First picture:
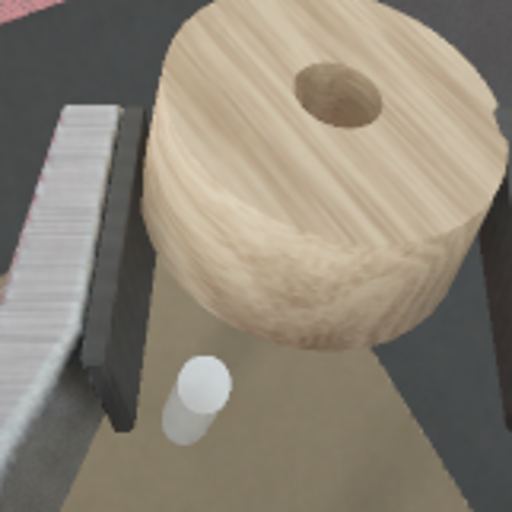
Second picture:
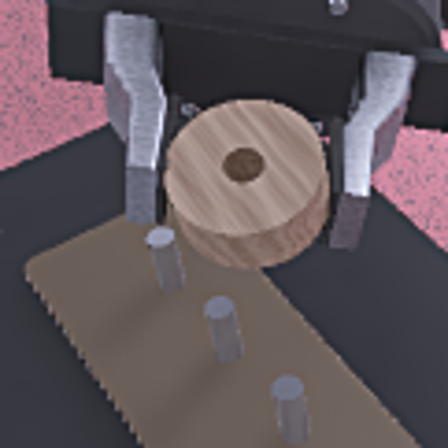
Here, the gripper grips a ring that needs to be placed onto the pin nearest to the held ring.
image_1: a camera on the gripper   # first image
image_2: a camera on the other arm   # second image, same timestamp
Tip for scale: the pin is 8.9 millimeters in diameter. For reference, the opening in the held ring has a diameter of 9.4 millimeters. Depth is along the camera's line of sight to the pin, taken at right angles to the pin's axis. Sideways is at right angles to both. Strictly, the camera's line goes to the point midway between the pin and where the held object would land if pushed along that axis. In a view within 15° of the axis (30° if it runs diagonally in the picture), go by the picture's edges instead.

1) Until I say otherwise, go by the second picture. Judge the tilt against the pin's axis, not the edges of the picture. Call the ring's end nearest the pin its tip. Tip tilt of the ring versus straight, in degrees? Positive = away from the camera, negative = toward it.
+16°
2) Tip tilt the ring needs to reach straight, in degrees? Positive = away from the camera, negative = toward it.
-16°
